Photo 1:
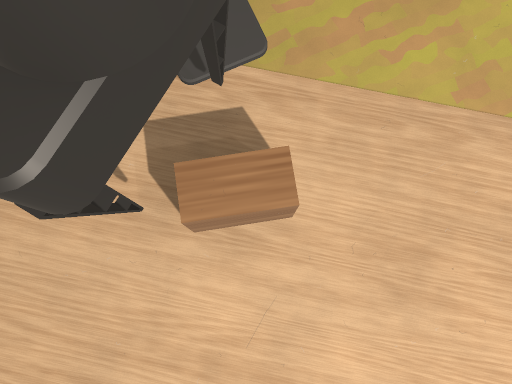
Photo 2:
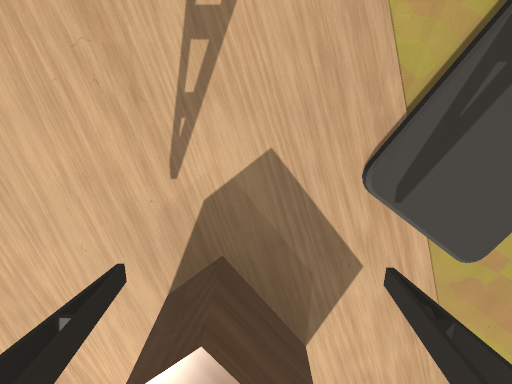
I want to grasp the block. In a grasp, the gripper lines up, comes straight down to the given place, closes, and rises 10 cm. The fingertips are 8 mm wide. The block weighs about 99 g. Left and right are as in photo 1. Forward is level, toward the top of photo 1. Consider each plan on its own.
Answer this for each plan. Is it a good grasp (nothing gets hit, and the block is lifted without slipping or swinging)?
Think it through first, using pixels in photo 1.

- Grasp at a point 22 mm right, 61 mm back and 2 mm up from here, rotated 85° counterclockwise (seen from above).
Open fingertips: (148, 188) and (271, 276)
Their height above the table: 37 mm
Way in: clear.
The fingers overlap it by 22 mm from their tips.
They meet a corner or a slope.
That's too steep for friction to hold.
Answer: No

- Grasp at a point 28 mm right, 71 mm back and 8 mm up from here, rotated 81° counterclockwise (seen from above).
Open fingertips: (158, 197) and (277, 296)
Their height above the table: 43 mm
Way in: clear.
The fingers overlap it by 16 mm from their tips.
They meet a corner or a slope.
That's too steep for friction to hold.
Answer: No

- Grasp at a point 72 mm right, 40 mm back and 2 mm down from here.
Open fingertips: (247, 266) and (320, 139)
Their height above the table: 33 mm
Way in: clear.
The fingers overlap it by 26 mm from their tips.
They meet a corner or a slope.
That's too steep for friction to hold.
Answer: No
